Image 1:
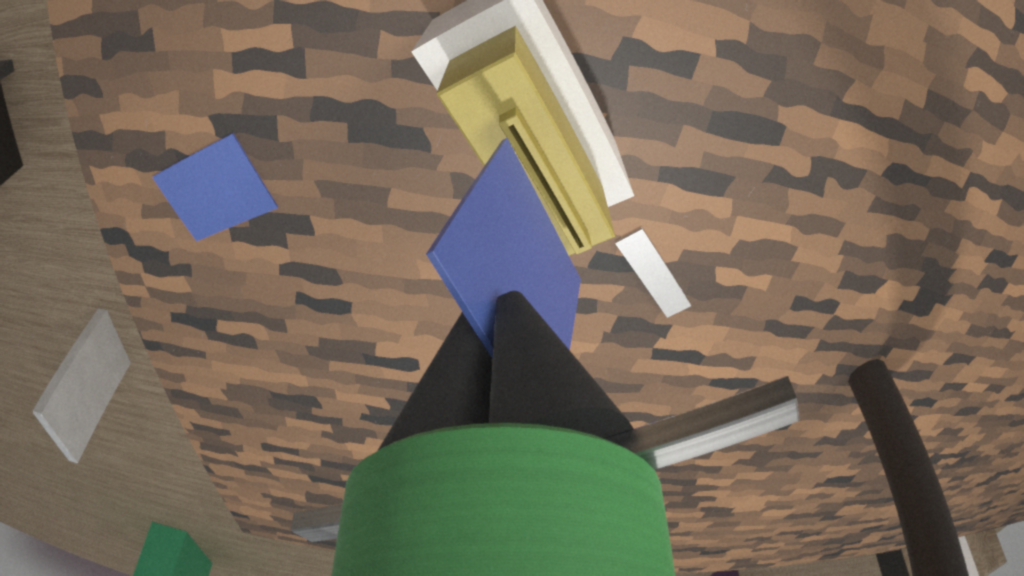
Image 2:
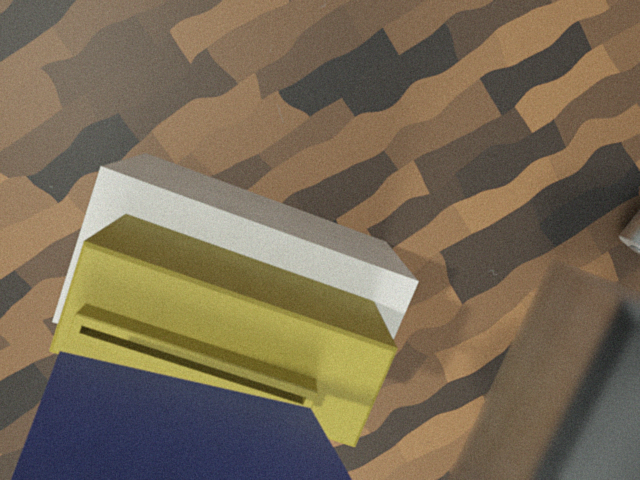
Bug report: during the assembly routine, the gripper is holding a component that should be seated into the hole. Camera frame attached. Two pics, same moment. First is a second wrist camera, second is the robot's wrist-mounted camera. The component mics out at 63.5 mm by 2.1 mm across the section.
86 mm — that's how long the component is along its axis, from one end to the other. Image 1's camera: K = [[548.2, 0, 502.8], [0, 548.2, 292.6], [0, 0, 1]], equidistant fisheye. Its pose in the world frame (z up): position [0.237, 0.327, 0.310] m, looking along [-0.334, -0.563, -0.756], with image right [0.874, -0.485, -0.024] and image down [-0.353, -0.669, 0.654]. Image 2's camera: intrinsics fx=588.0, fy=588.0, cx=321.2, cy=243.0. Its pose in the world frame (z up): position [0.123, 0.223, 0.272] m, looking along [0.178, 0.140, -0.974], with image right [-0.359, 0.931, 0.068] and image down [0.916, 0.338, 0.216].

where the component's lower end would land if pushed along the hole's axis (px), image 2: (201,358)
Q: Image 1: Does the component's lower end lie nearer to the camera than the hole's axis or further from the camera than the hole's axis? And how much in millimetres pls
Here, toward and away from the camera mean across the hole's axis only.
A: further, 0.3 mm
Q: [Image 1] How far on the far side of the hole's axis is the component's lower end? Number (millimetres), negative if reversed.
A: +0.3
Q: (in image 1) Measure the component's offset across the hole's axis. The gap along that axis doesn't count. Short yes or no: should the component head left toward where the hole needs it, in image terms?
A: No
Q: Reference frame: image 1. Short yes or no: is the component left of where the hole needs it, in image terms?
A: Yes
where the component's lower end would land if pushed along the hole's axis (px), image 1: (542,191)
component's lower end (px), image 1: (543,212)
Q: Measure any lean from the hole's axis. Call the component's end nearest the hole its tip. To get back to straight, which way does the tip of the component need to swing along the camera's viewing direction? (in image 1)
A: Toward the camera
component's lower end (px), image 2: (192,384)
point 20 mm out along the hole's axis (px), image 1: (551,217)
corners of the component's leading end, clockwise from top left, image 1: (502,141), (508,139), (580,278), (575,279)
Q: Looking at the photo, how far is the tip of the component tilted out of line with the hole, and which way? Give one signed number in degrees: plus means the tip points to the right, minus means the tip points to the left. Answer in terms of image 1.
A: 9°
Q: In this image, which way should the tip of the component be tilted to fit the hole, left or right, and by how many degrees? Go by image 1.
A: Left, 9 degrees
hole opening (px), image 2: (195,366)
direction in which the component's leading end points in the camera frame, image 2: [-0.28, -0.19, 0.94]
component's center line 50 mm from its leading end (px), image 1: (521,282)
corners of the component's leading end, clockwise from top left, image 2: (62,351), (308,407), (305,414), (59,359)
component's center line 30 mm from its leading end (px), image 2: (204,448)
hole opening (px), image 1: (549,190)
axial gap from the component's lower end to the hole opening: 15.8 mm
